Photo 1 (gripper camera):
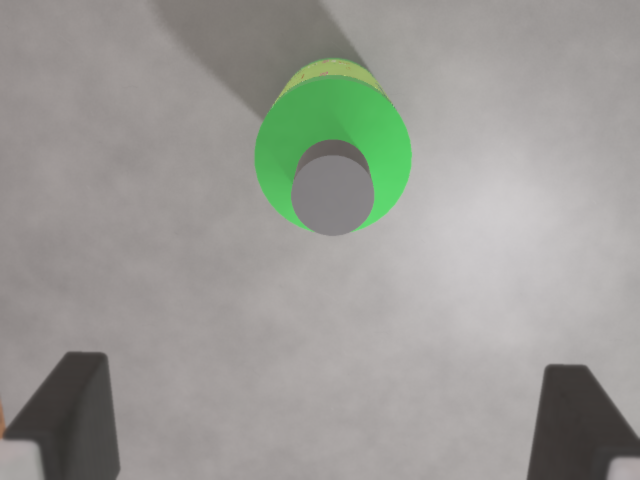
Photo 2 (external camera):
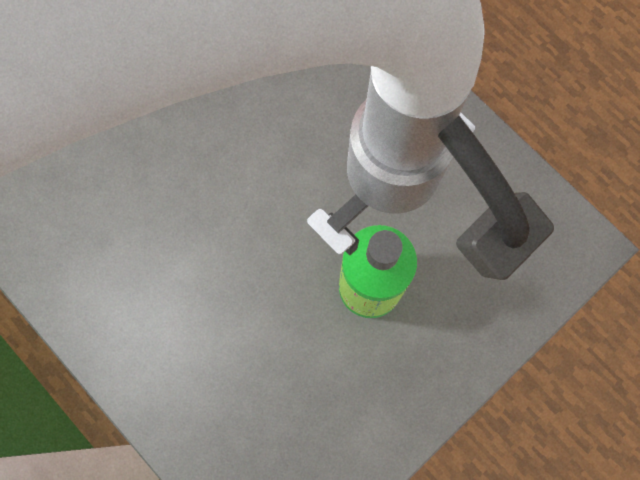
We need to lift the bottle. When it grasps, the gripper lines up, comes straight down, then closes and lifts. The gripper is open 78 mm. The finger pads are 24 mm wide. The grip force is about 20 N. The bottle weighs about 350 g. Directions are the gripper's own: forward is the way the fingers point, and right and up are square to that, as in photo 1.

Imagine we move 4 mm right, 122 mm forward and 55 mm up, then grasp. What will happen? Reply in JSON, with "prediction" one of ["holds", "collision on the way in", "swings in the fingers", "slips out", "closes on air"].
{"prediction": "closes on air"}

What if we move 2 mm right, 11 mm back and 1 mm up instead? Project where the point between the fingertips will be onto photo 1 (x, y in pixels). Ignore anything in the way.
[335, 451]
